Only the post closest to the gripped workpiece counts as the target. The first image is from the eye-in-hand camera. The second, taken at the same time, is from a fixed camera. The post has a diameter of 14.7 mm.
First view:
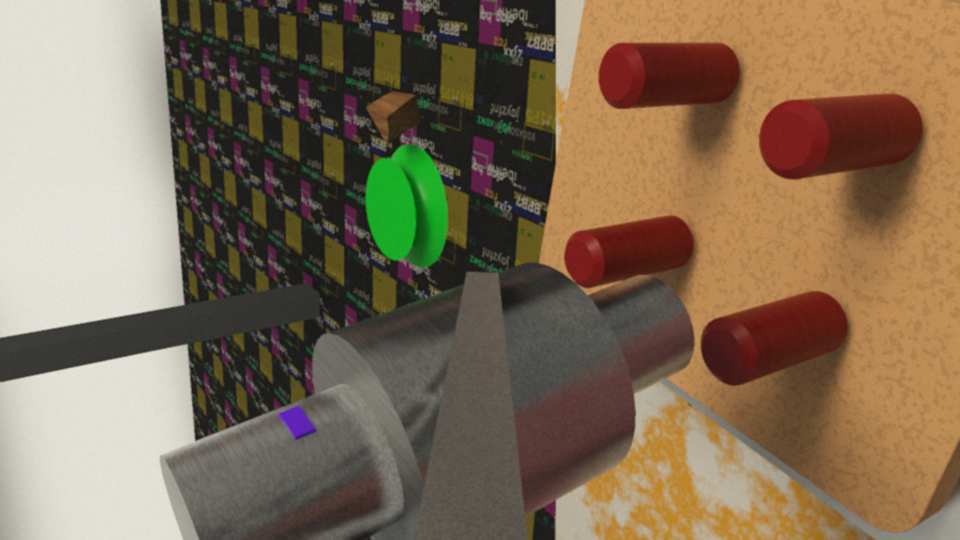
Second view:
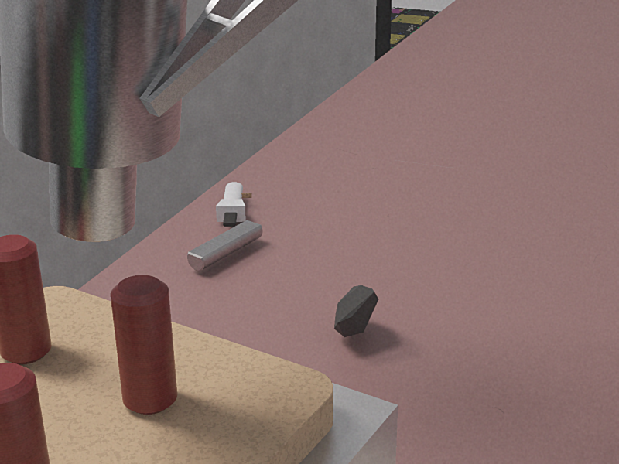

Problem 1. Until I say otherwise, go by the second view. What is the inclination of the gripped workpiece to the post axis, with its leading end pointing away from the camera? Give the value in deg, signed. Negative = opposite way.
5.7

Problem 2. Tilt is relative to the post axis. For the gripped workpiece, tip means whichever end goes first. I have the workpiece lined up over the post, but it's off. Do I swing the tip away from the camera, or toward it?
Toward the camera.

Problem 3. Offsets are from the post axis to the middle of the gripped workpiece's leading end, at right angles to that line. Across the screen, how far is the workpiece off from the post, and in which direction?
9.4 mm to the left

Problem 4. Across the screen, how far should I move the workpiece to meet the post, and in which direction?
9.4 mm to the right

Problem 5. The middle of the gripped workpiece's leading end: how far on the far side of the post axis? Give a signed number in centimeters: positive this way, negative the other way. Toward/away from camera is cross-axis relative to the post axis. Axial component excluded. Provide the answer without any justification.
0.28

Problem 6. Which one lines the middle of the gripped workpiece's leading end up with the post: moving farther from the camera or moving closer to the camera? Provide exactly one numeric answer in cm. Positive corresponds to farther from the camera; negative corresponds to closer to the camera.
-0.28

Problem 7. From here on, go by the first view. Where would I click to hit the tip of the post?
(721, 353)

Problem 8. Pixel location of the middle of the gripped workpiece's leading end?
(655, 324)

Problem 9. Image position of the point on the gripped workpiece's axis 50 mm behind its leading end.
(439, 420)

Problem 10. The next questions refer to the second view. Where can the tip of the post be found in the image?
(138, 285)

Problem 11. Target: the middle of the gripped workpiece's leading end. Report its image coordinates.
(92, 220)

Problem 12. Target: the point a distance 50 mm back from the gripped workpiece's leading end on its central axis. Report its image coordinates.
(94, 23)

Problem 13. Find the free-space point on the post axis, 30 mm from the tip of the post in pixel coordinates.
(127, 175)

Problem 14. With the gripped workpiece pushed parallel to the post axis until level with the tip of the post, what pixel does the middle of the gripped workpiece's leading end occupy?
(100, 284)

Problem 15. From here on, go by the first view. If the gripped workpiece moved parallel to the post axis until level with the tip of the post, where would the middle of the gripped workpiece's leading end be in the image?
(715, 307)
